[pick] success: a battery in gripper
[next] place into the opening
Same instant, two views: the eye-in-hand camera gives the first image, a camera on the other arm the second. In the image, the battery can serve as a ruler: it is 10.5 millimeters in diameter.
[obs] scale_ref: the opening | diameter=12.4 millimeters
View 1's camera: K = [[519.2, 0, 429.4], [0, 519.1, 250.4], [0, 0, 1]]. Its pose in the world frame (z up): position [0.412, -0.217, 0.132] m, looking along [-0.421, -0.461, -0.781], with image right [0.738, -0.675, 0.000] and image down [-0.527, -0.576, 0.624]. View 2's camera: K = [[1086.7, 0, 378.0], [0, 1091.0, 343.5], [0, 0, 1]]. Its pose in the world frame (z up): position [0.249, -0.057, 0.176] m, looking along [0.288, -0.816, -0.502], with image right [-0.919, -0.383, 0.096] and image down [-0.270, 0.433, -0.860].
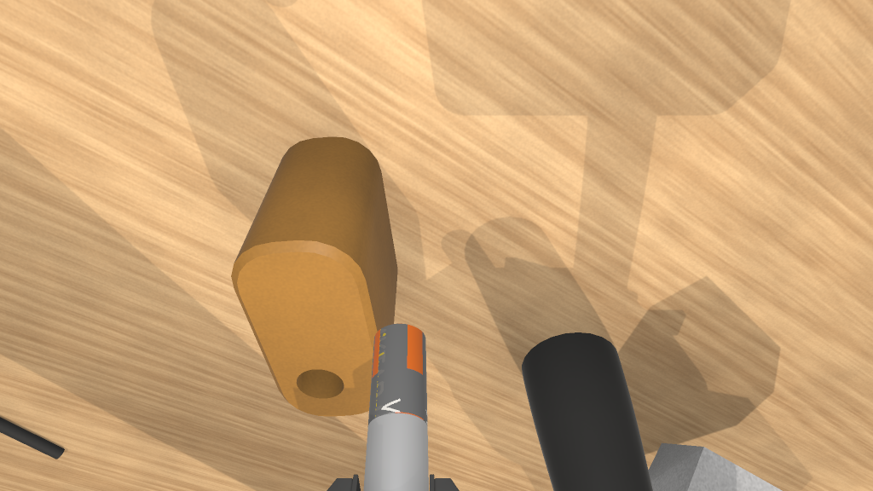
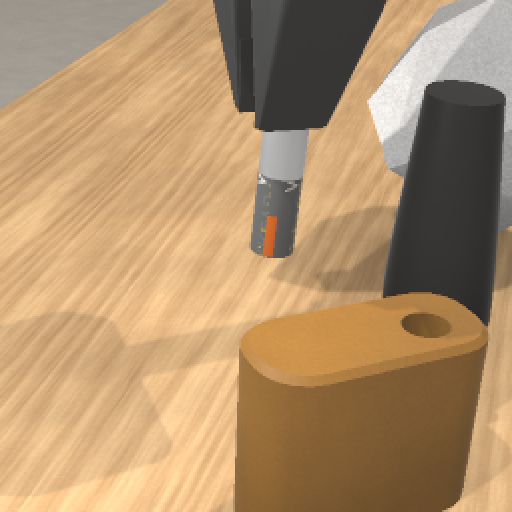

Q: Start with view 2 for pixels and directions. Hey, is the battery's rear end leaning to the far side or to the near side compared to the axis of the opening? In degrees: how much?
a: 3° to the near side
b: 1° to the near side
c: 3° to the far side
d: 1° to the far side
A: c
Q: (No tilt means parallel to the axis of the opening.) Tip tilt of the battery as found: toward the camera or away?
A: As found, the tip is tilted 3° toward the camera.
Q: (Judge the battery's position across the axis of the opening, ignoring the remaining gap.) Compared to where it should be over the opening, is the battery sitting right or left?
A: left
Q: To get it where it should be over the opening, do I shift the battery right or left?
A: right
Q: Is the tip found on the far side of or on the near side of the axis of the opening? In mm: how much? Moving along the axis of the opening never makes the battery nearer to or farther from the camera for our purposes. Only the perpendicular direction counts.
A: 6 mm to the far side
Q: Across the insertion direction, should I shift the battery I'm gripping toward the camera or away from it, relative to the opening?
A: I should shift it toward the camera.
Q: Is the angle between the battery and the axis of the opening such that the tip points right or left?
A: left
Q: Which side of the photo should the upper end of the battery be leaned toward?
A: The left.
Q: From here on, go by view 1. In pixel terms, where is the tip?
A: (400, 338)
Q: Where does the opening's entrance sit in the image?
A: (320, 384)
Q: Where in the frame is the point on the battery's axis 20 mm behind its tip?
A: (397, 430)
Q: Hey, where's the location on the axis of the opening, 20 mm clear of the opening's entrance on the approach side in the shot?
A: (306, 455)
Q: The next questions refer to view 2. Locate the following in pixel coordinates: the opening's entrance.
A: (426, 325)
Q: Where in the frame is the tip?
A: (271, 250)
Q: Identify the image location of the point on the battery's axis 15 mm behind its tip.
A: (278, 191)
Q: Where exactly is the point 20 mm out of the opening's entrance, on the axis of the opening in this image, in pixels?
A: (436, 250)
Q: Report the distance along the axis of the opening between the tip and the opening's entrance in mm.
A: 13 mm
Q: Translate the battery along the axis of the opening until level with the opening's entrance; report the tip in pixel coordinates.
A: (269, 298)
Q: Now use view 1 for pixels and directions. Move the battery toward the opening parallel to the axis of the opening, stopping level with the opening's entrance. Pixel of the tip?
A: (402, 294)
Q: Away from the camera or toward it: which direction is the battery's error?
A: Toward the camera.
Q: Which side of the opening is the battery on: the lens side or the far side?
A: the lens side
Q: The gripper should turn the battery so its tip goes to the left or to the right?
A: So the tip goes to the right.
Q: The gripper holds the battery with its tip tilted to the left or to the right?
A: The tip is tilted to the left.
